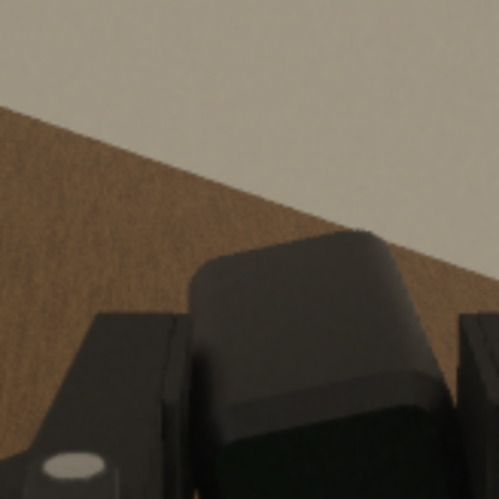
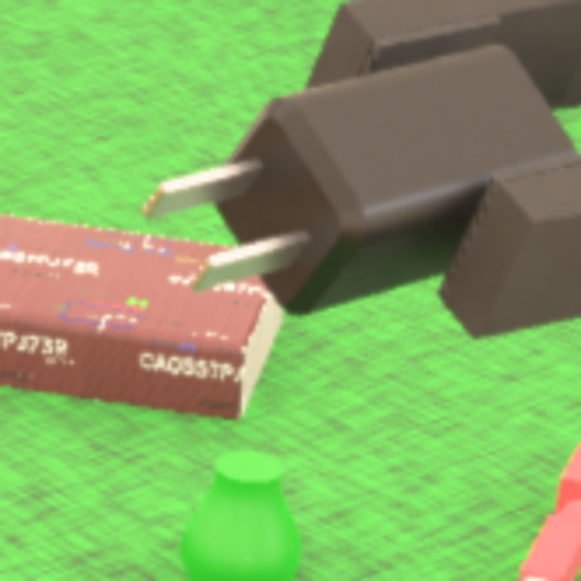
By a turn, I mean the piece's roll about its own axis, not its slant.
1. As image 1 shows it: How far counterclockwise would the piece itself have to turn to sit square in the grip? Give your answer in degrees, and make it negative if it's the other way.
-11
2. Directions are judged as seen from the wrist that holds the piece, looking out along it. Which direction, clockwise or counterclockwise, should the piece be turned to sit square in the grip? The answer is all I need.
clockwise
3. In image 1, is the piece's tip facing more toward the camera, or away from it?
away
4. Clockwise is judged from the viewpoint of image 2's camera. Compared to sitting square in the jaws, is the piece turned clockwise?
yes
